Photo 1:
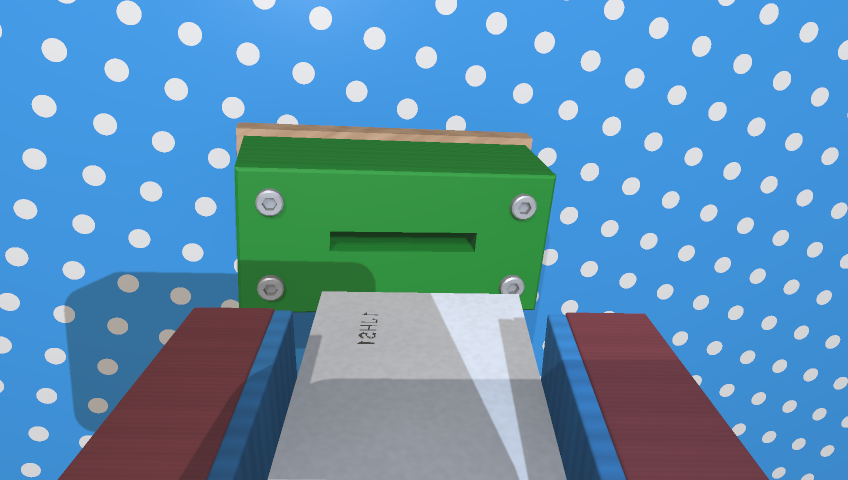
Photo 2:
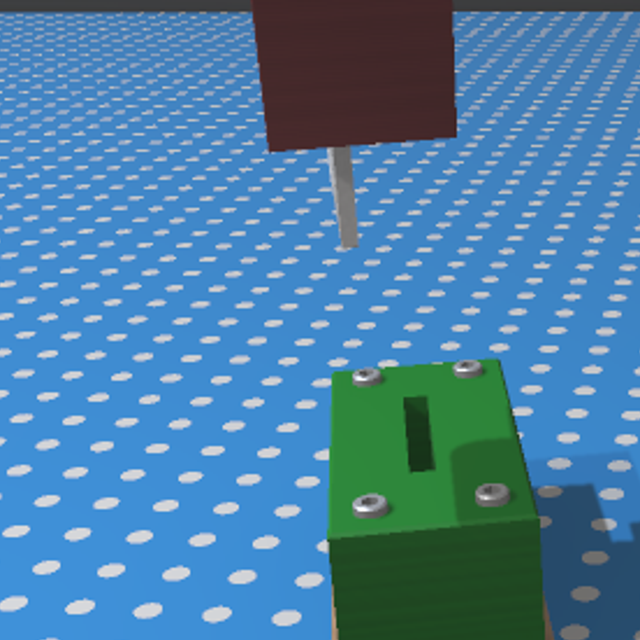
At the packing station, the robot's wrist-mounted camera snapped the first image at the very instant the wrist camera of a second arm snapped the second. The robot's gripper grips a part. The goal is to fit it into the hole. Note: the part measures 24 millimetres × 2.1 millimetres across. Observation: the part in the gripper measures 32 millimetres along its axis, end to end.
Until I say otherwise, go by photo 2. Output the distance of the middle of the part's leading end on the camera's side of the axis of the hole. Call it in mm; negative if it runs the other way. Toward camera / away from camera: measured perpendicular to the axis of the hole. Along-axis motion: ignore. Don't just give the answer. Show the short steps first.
Photo 2: leading end at (343, 207), hole at (418, 431)
Photo 1: leading end at (420, 299), hole at (404, 241)
Let g be the gap along the axis, d the offset away from photo 2's camera, and s the offset to the right in photo 2
s ≈ -7.6 mm
In photo 2 it looks 30.0 mm out along the axis: 0.91 g + 0.42 d + 0.01 s = 30.0
In photo 1 it looks -0.3 mm across the axis (right is positive): 0.94 d - 0.33 s = -0.3
Solving: g = 34.4 mm, d = -3.0 mm
Answer: 3.0
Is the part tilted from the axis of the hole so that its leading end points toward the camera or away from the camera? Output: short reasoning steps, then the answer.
If it were straight, the part would be seen about 74° from end-on
It's seen about 65° from end-on
Its back end leans 74 - 65 = 9° toward the camera, so its leading end points away from the camera
Answer: away
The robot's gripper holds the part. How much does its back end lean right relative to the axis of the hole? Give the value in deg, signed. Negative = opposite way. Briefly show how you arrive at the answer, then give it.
Leading end at (343, 207)
10 mm back along its center line: (337, 136)
If it were straight, that would be at (336, 132)
The difference has a component of 0.6 px right
At about 7.87 px/mm, that's 0.6 / 7.87 = 0.1 mm
Its back end leans asin(0.1 / 10) = 1° that way, so its leading end points left
Answer: 1
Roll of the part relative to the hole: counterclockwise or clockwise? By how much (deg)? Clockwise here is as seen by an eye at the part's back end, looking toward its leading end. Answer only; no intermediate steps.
4 deg counterclockwise
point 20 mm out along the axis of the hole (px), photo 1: (421, 297)
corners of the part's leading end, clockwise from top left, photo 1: (322, 290), (518, 293), (517, 308), (323, 305)
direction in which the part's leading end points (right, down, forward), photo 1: [0.00, -0.41, 0.91]
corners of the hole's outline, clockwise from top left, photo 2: (402, 397), (427, 395), (436, 470), (409, 472)
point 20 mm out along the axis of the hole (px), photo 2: (408, 299)
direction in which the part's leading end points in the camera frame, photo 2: [-0.01, 0.86, 0.52]
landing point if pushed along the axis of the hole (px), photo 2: (365, 445)
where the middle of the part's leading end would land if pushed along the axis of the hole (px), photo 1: (389, 200)
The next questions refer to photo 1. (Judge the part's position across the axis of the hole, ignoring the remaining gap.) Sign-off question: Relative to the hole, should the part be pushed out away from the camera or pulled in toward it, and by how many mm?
Out away from the camera, 8.2 mm
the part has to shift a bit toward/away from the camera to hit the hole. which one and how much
away, 8.2 mm
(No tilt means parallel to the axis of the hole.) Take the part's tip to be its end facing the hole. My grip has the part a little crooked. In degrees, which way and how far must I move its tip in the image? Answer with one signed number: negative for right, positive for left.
9°
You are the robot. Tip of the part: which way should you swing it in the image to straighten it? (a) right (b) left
b
